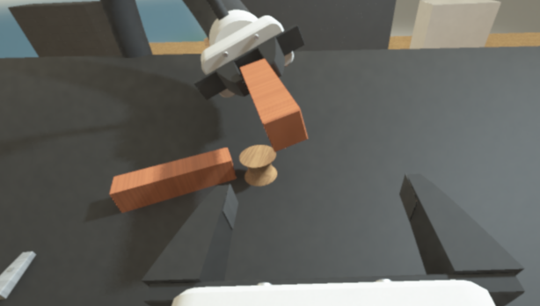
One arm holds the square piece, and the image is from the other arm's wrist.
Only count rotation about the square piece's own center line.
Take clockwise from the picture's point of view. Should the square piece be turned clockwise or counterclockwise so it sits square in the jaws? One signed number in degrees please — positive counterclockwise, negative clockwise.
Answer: +9
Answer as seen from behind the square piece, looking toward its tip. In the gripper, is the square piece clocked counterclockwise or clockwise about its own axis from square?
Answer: Counterclockwise
